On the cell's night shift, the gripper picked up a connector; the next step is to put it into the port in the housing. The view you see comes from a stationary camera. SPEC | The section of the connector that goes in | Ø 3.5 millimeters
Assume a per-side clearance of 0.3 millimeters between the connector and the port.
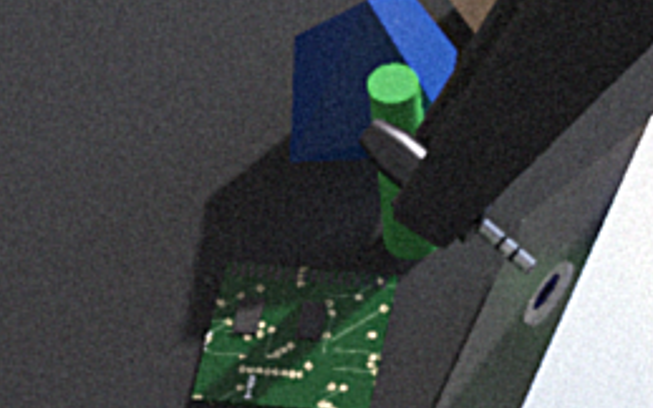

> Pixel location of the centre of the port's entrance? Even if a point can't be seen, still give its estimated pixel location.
[546, 291]
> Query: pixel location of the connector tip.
[532, 269]
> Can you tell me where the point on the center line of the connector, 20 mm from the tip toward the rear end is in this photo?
[457, 205]
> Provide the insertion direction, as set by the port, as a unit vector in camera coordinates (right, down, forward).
[0.80, 0.54, 0.26]
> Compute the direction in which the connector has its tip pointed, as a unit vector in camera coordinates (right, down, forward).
[0.76, 0.65, -0.07]
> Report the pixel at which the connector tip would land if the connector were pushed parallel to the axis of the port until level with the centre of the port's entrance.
[553, 283]
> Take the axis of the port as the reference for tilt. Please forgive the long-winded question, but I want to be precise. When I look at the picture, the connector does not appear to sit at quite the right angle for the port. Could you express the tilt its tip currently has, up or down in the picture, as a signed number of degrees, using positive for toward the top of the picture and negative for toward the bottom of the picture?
-6°
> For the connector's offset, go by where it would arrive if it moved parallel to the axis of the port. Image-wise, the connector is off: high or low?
High
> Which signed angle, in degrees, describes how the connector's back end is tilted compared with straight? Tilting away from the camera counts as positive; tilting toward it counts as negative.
+19°
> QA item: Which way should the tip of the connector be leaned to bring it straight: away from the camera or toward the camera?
The tip should be leaned 19° away from the camera.
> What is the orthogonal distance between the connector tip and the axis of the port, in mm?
2.3
